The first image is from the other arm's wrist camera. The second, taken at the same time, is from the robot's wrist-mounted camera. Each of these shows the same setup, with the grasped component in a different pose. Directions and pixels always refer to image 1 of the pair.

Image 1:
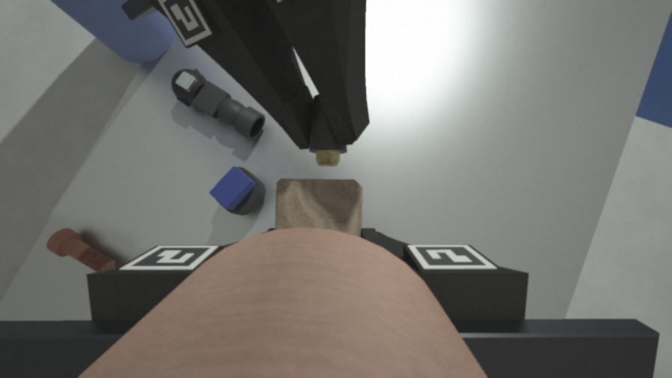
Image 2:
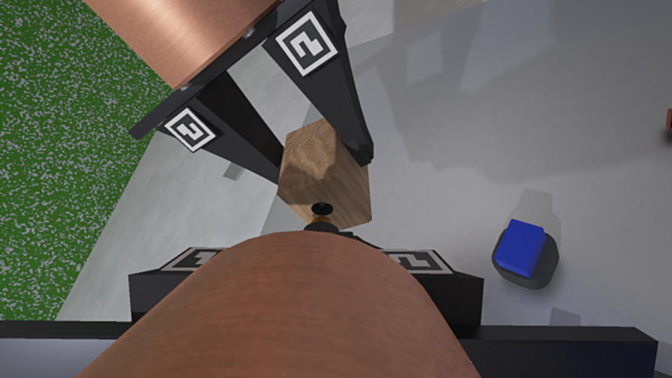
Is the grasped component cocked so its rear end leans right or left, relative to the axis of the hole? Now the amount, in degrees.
0°

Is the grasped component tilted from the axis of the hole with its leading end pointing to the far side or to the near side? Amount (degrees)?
0°

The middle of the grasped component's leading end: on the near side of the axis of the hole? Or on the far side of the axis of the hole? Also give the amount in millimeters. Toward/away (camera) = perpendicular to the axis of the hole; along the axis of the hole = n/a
0.0 mm
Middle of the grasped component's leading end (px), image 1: (327, 165)
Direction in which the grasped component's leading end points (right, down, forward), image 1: [-0.02, 1.00, -0.03]

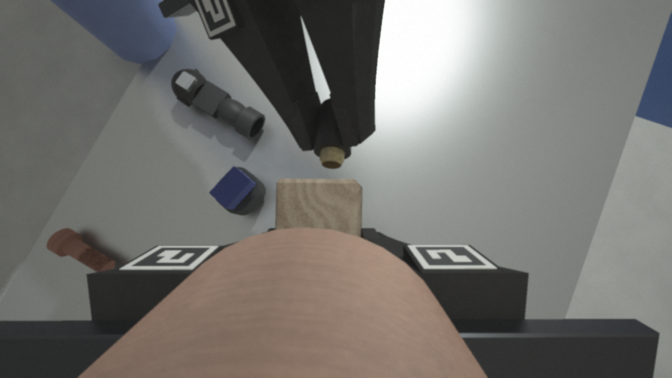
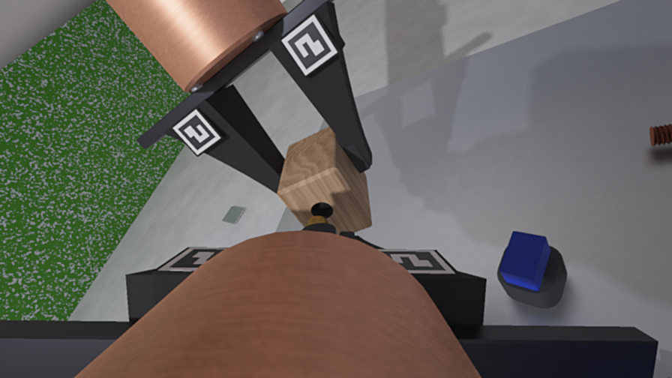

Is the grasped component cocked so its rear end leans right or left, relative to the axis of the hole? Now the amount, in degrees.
Right, 3°

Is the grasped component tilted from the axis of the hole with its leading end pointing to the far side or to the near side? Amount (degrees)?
Near side, 18°

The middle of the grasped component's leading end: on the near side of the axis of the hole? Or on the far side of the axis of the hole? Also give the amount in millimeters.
Near side, 1.3 mm
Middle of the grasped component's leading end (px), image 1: (331, 165)
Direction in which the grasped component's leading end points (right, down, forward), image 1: [-0.07, 0.94, -0.35]

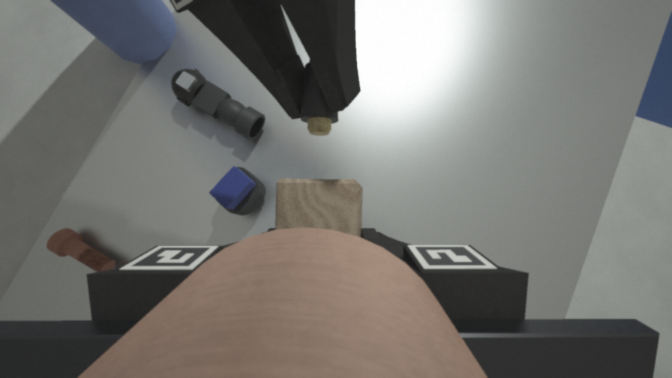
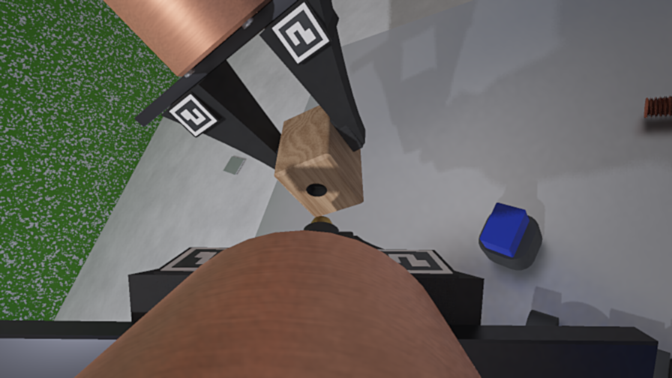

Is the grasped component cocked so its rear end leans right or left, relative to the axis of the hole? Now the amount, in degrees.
0°

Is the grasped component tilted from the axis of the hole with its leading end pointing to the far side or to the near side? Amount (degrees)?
0°

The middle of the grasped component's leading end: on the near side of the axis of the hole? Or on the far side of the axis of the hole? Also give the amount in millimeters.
Far side, 0.3 mm
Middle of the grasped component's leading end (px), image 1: (319, 133)
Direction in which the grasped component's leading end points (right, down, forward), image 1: [-0.02, 1.00, -0.03]
